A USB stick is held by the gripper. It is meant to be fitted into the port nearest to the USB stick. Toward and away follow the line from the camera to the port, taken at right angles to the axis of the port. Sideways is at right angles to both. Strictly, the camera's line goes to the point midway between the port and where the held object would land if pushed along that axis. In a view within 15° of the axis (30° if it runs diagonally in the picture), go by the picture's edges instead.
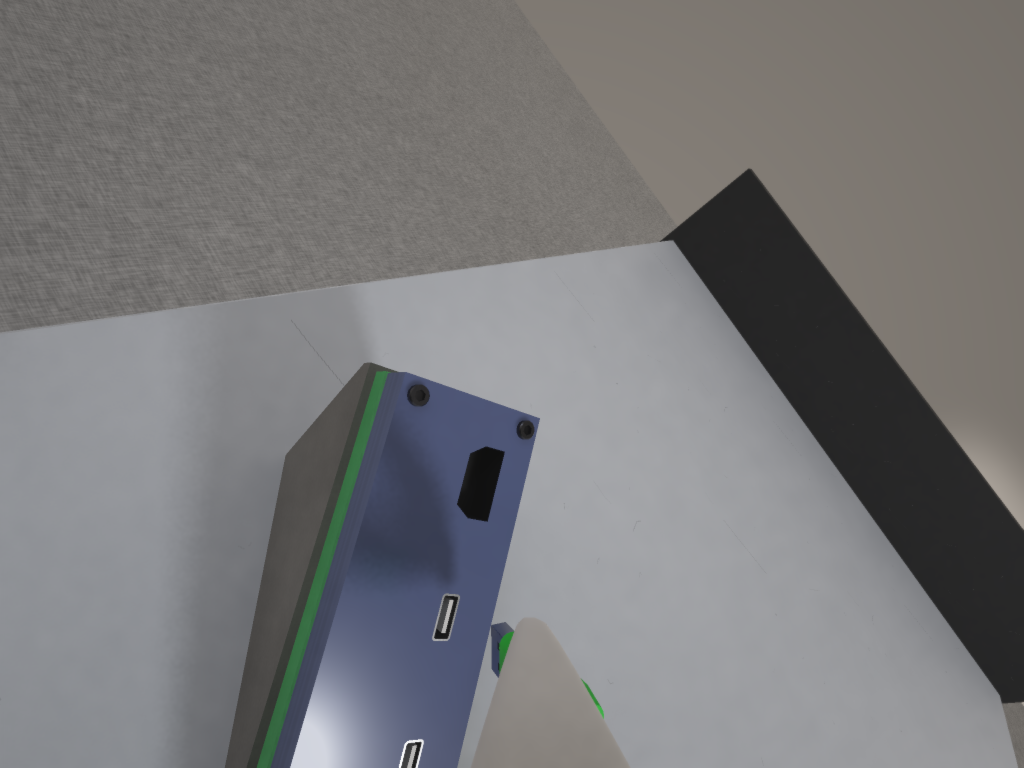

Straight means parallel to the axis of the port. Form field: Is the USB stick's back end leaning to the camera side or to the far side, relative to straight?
The back end leans 9° to the camera side.

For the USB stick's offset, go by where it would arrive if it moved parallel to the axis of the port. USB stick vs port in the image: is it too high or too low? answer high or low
high

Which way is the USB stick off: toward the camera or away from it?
Away from the camera, 4 mm.

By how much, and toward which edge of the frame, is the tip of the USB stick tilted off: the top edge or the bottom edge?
7° toward the top edge

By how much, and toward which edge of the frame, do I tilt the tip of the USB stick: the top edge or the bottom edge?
7° toward the bottom edge

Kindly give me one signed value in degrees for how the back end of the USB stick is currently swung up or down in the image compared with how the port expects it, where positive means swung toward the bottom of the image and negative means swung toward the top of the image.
+7°

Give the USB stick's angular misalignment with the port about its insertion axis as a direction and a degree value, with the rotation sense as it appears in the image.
anticlockwise 17 deg

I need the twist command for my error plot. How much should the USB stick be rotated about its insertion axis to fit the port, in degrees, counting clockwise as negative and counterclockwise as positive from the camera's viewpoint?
-17°

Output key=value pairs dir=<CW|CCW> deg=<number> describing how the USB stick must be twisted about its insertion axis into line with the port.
dir=CW deg=17
